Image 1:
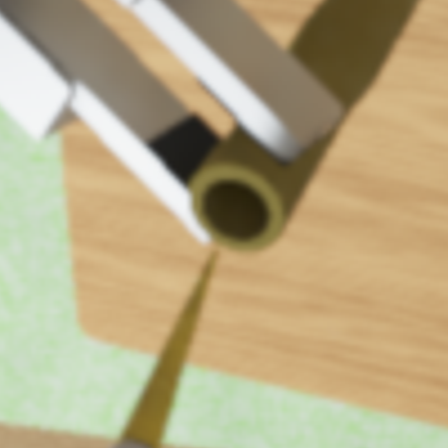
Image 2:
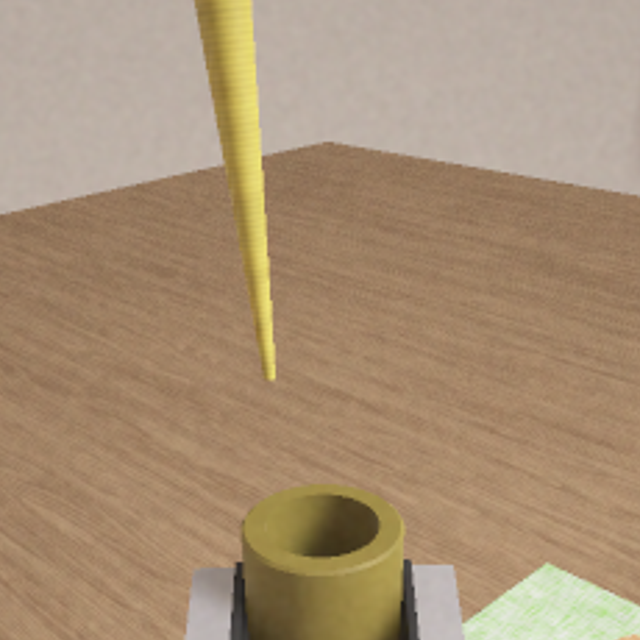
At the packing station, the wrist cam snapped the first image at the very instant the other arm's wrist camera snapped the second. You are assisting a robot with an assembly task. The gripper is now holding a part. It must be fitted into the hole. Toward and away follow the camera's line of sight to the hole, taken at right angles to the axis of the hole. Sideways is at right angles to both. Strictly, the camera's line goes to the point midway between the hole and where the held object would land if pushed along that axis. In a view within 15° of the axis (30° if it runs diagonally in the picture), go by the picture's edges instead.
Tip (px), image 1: (215, 251)
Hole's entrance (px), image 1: (235, 210)
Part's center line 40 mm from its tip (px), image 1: (144, 431)
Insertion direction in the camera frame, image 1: [0.27, -0.63, 0.73]
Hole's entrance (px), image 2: (322, 524)
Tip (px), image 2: (269, 378)
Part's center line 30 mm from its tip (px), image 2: (227, 37)
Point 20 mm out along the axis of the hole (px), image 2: (319, 355)
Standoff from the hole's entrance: 17.6 mm
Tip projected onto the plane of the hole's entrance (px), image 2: (277, 524)
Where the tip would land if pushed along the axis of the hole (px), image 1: (251, 194)
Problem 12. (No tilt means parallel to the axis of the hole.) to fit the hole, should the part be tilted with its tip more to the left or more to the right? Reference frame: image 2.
left
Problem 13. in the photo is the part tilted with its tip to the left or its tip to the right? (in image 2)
right
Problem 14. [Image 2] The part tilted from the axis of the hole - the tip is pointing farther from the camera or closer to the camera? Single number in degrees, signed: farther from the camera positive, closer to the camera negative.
-6
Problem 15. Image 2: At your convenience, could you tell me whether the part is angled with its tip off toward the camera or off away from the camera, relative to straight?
Toward
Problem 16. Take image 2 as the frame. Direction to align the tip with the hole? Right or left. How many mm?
Right, 5.0 mm
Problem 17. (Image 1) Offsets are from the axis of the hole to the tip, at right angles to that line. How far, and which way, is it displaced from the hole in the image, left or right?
0.8 mm right
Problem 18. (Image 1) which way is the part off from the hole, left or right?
right
